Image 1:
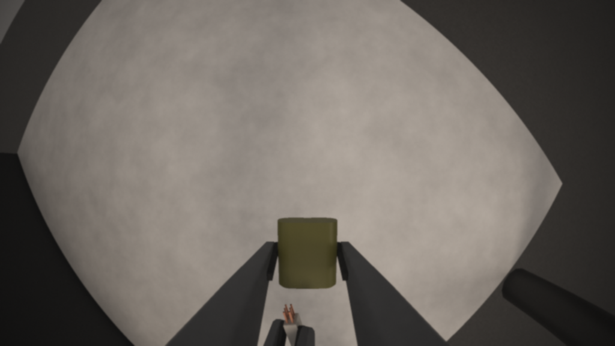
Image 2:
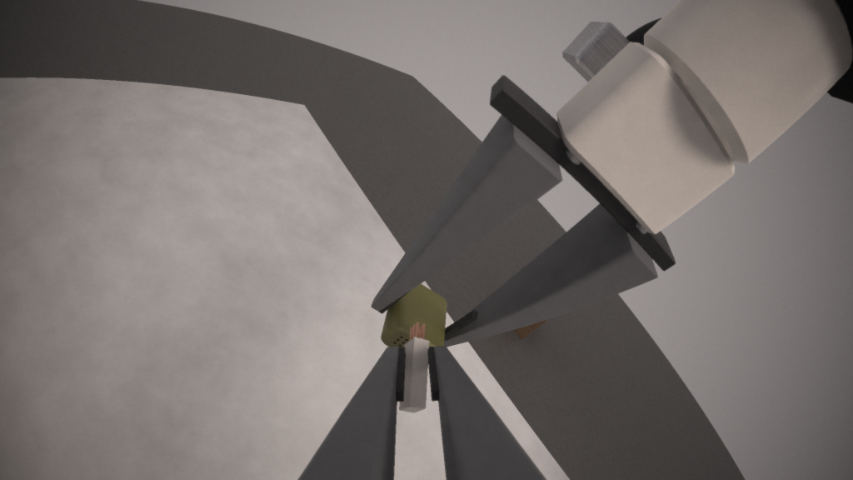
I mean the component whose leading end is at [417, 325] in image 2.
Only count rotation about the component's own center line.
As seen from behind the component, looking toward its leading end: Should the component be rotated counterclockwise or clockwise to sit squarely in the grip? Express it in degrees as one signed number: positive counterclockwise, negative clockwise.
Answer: 28
